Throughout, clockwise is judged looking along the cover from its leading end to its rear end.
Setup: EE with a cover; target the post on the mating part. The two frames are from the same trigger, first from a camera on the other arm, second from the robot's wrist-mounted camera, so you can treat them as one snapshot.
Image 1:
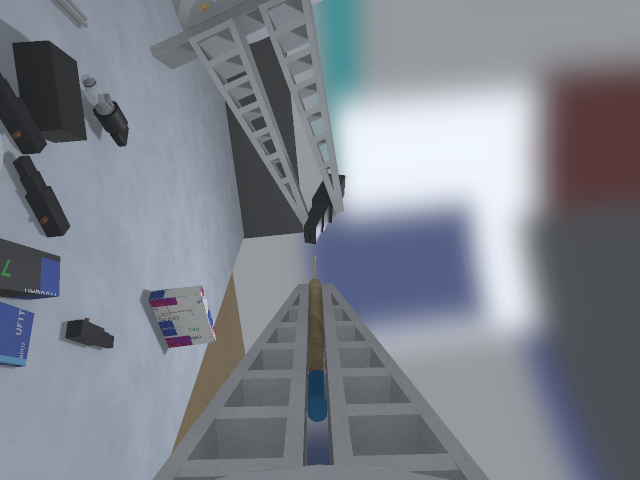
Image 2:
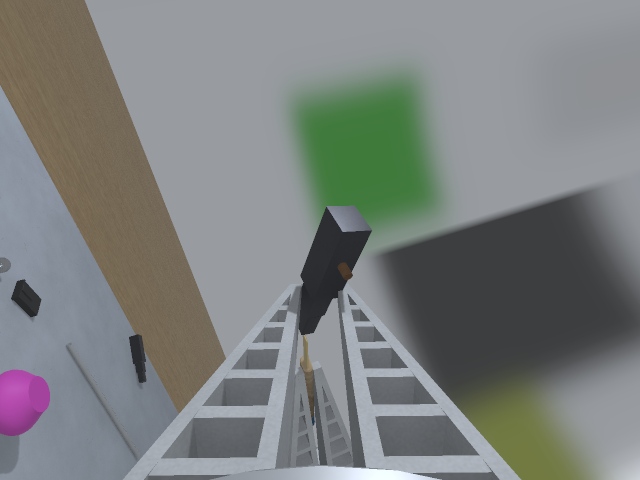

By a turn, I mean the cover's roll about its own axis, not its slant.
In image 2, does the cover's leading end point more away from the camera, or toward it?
Away
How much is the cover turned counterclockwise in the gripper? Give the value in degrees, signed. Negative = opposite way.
-23
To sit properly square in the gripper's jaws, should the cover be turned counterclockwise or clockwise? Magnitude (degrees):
Counterclockwise, 23°
